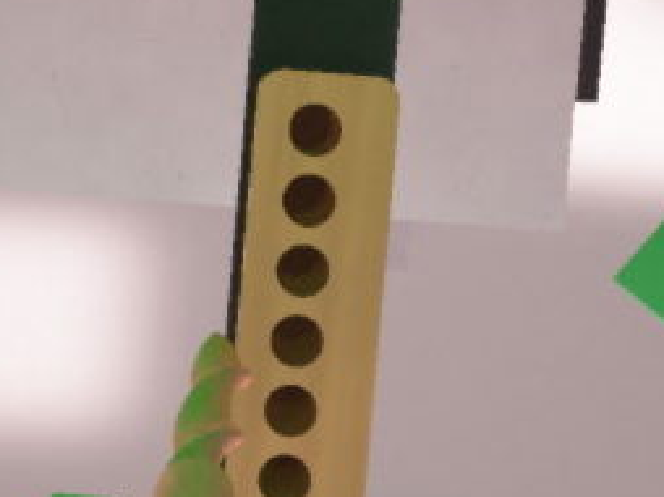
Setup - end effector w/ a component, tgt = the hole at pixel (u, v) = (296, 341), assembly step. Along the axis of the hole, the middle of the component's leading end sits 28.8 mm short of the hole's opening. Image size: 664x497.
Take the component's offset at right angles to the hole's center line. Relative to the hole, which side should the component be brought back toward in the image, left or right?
Right

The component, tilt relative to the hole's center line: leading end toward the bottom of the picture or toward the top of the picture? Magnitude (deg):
Up, 4°

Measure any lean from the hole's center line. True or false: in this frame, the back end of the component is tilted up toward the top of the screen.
False

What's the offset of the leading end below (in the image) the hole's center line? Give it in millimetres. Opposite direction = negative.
-3.0

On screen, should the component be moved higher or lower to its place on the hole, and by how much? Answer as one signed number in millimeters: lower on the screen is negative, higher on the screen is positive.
-3.0 mm

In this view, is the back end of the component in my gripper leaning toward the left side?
Yes
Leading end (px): [225, 358]
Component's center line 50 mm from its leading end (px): [203, 455]
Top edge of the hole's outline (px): [296, 314]
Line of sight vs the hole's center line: 14°
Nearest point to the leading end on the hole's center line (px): [305, 373]
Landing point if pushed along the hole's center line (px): [226, 327]
